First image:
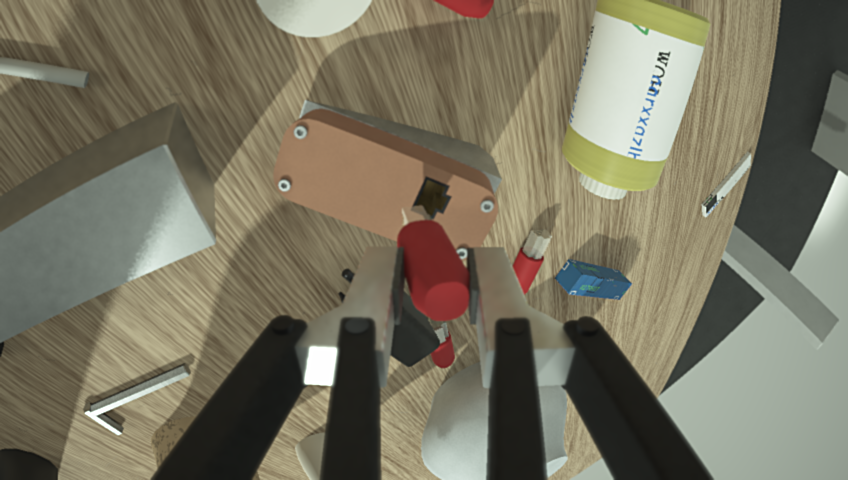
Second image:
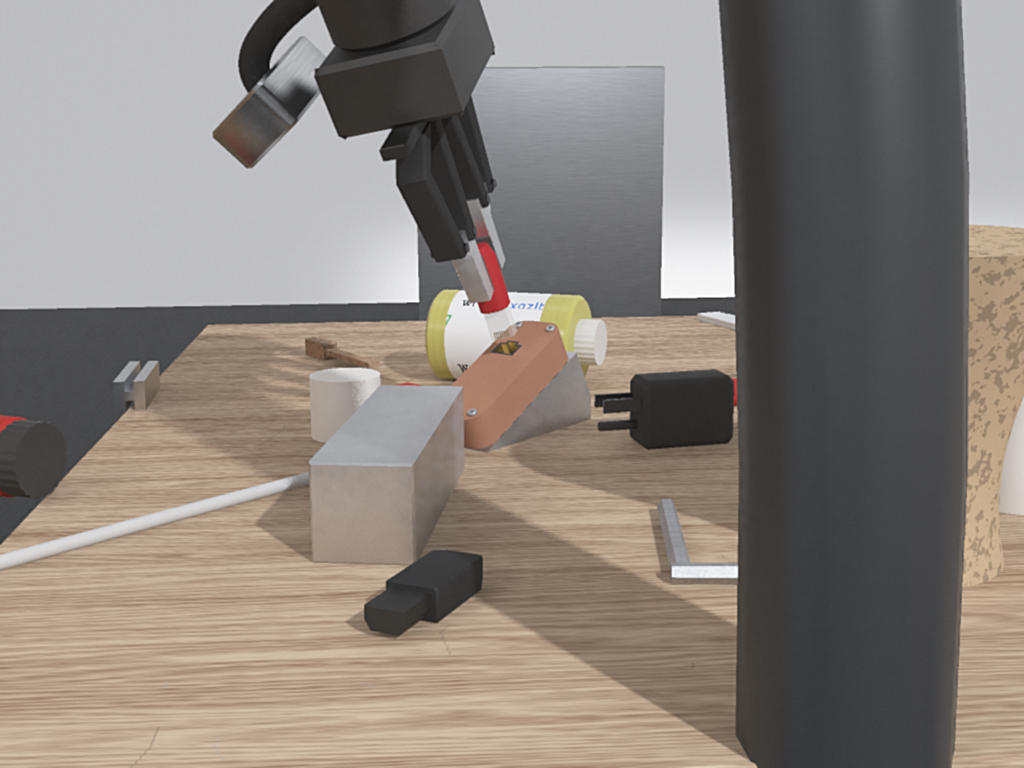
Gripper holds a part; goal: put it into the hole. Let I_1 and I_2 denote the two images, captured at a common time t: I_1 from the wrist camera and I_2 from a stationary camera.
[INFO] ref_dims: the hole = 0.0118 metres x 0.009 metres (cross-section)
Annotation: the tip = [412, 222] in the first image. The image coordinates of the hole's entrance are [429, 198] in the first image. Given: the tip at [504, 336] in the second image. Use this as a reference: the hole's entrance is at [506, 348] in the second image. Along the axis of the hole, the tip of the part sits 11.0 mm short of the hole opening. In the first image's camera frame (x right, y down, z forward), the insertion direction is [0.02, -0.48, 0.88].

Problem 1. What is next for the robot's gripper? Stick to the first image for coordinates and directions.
Tilt the part's tail end 12° left and 4° away from the camera, pivoting on its tip. Turn it 24° clockwise, as seen from its tail end. Shift the part 5.2 mm right and 4.3 mm toward the camera. Then slide it straight in.
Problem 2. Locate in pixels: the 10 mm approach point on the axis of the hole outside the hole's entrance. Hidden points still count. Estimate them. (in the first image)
[429, 210]
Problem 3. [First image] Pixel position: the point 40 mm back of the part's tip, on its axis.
[440, 286]
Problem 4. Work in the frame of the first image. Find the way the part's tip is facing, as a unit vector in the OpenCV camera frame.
[-0.19, -0.43, 0.88]
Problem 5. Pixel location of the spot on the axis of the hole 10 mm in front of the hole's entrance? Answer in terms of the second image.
[500, 332]
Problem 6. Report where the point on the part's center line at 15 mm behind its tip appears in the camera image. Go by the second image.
[495, 308]
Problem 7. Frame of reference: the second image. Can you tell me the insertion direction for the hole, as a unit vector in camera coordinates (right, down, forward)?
[0.30, 0.79, 0.54]
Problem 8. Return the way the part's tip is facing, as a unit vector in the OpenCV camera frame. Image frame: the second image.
[0.29, 0.89, 0.34]
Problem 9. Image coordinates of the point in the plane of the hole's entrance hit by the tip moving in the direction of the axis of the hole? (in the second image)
[511, 354]
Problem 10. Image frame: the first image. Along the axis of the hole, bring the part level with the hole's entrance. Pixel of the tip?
[414, 208]
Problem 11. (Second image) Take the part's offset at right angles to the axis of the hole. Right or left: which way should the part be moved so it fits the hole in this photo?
left
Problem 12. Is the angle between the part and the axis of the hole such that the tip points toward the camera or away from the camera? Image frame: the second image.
Toward
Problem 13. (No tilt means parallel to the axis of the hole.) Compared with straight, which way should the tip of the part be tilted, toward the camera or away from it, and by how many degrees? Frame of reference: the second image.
Away from the camera, 13°
